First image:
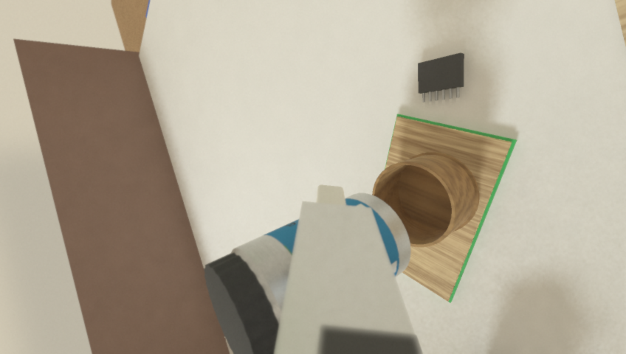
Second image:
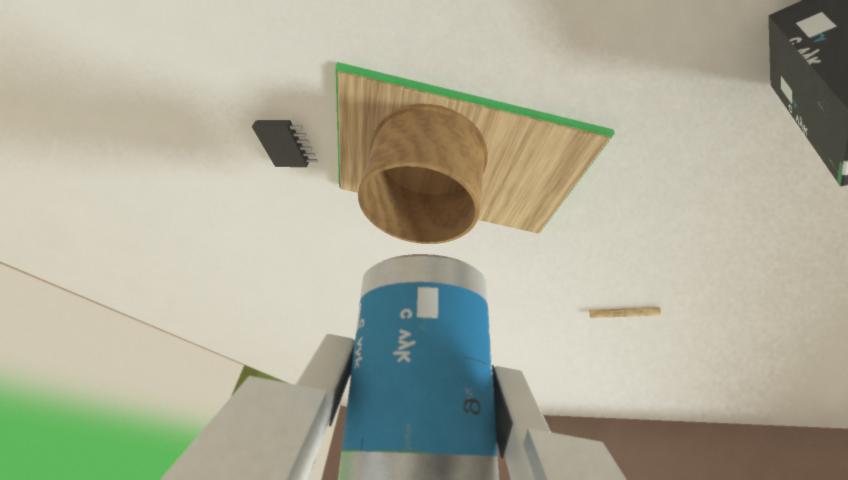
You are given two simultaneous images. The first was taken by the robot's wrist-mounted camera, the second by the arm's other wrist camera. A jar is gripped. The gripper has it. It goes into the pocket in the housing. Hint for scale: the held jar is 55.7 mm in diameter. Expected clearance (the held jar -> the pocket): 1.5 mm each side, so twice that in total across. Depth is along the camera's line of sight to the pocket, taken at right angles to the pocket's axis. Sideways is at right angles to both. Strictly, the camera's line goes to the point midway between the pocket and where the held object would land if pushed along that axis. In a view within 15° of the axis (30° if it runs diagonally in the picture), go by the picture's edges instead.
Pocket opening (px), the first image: [408, 205]
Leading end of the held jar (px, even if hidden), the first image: [373, 233]
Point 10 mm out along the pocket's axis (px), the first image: [401, 208]
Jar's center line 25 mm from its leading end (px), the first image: [345, 250]
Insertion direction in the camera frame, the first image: [0.72, -0.18, 0.66]
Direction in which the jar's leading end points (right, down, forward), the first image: [0.78, -0.28, 0.57]
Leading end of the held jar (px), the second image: [424, 280]
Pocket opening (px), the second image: [418, 208]
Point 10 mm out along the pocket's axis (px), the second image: [414, 224]
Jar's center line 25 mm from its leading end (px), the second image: [422, 335]
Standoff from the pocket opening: 40.0 mm
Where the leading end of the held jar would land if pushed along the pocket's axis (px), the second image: [435, 213]
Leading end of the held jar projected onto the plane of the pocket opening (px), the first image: [404, 216]

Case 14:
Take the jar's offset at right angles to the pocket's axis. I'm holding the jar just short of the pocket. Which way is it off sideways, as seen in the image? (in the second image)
Right.

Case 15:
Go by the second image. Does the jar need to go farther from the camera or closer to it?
Closer to the camera, by 1.3 mm.

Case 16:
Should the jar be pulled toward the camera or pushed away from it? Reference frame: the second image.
pulled

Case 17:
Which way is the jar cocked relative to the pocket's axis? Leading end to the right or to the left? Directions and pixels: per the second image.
Left

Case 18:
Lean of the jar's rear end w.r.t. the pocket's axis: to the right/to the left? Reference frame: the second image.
Right

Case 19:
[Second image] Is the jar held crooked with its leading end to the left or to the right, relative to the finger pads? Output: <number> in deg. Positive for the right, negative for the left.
-7.3

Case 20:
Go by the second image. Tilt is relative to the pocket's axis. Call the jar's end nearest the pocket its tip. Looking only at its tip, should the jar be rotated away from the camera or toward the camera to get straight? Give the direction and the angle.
Away from the camera, 4.3°
